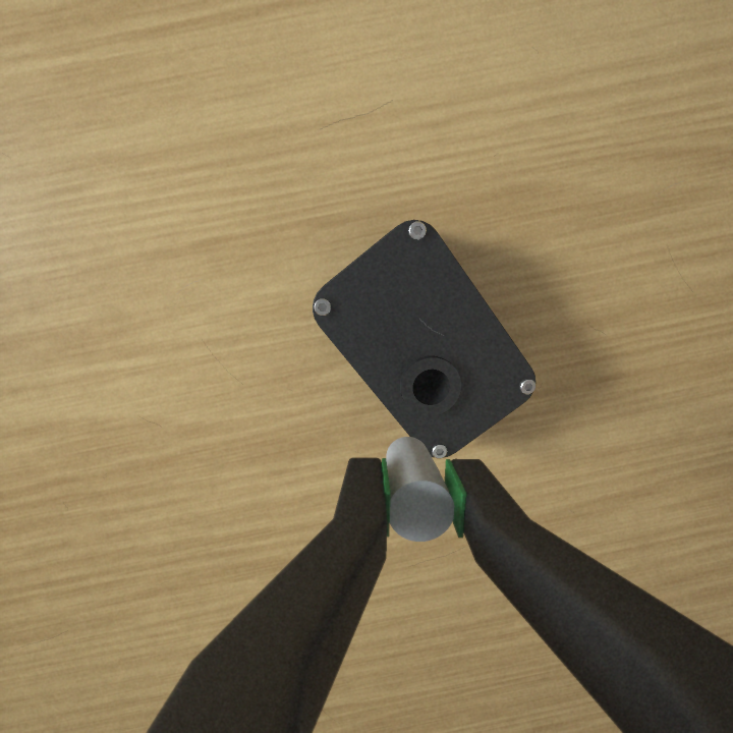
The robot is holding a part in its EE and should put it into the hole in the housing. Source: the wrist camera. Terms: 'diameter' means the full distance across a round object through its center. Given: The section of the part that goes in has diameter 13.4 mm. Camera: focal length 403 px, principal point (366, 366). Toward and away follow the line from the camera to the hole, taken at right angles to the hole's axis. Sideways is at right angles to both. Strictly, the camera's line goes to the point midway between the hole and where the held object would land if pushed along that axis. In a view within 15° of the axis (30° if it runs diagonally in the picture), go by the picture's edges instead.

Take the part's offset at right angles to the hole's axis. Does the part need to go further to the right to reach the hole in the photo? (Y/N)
Y

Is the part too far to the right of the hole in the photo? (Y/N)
N

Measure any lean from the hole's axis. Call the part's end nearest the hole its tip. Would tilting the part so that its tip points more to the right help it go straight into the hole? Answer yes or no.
no

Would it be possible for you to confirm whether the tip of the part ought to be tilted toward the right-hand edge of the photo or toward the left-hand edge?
It ought to be tilted toward the left-hand edge.

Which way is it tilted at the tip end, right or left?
right

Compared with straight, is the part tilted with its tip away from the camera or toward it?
It's tilted with its tip away from the camera.
